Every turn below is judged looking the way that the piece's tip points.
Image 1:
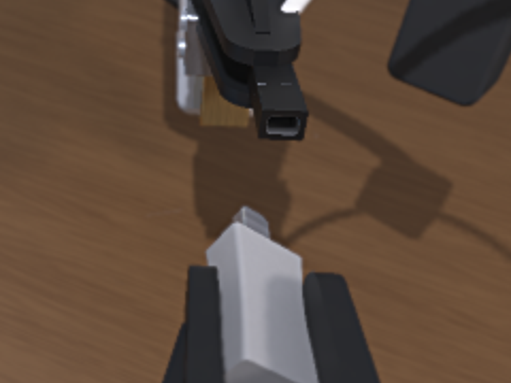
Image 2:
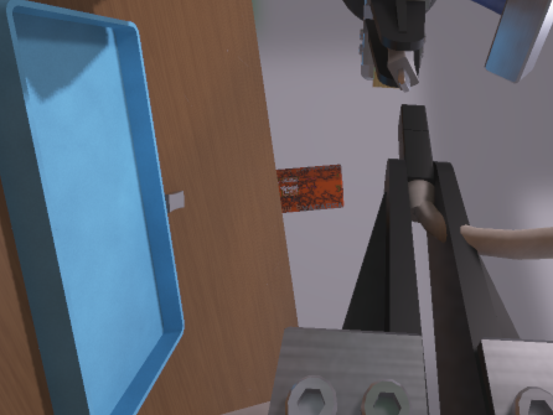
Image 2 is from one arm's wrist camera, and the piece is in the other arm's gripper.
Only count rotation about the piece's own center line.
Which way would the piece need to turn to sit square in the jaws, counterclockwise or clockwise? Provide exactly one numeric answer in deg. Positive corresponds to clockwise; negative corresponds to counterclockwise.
-31
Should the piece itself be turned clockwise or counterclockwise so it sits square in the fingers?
counterclockwise
